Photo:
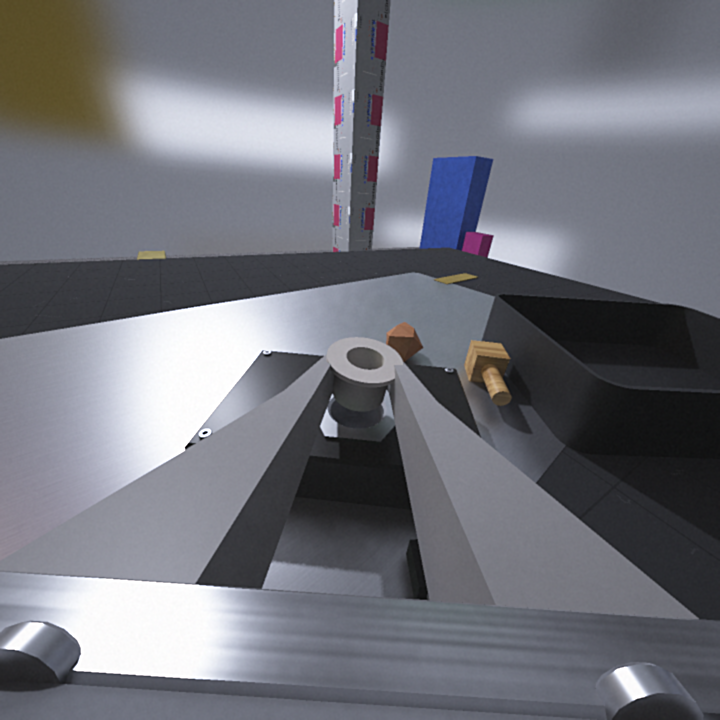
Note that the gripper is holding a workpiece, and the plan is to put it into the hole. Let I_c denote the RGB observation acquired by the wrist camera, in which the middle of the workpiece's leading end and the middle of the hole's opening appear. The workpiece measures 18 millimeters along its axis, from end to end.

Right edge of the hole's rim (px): (384, 409)
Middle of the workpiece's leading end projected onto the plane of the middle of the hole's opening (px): (357, 410)
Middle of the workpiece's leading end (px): (358, 392)
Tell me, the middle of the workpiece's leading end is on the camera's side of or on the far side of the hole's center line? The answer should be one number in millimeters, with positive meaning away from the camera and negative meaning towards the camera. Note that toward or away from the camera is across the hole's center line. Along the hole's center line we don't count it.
-2
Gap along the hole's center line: 10 mm
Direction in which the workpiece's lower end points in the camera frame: [-0.17, 0.80, 0.58]
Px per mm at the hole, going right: 2.3
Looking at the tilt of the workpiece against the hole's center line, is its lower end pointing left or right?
Left
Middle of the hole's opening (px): (357, 407)
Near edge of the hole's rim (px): (356, 426)
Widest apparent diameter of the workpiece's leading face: 52 px
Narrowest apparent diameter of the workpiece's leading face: 35 px
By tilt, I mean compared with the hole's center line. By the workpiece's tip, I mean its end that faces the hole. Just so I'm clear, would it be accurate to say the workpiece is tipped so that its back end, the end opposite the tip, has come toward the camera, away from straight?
Yes
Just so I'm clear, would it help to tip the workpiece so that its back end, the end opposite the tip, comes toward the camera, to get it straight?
No
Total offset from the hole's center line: 2 mm
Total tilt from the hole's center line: 7 degrees
